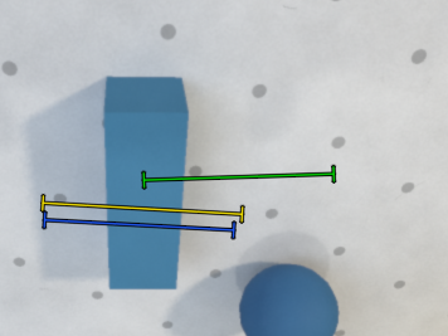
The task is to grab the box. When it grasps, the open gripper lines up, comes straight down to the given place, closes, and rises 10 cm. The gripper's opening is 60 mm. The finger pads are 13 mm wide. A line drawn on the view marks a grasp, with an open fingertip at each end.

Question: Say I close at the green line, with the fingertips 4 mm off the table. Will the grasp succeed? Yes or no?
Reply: No
